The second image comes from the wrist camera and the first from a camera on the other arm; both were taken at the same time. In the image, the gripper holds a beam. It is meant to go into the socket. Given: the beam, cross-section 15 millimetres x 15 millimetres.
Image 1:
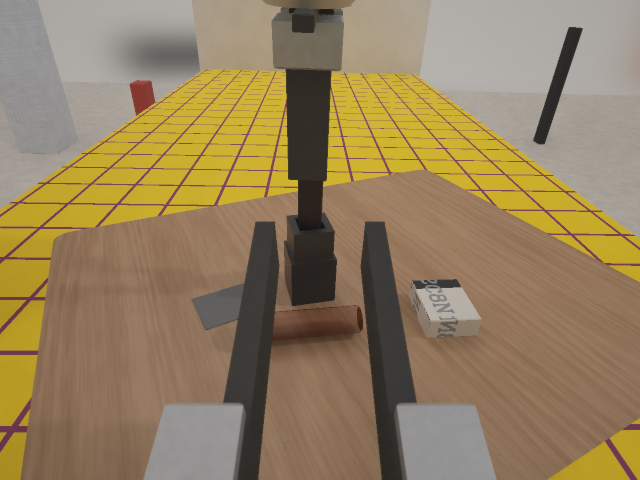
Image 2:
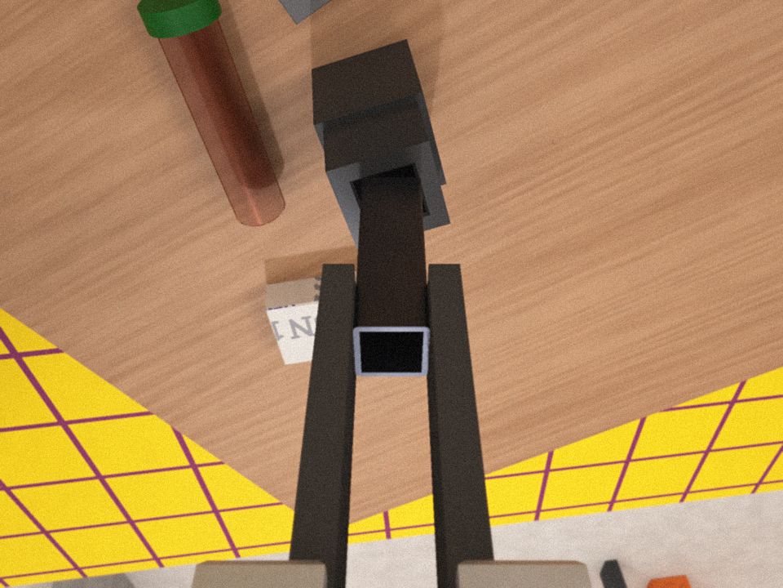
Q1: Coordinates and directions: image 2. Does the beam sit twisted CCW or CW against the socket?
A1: It sits twisted 15° CW.
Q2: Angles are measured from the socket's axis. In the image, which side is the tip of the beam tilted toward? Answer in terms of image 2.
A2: Right
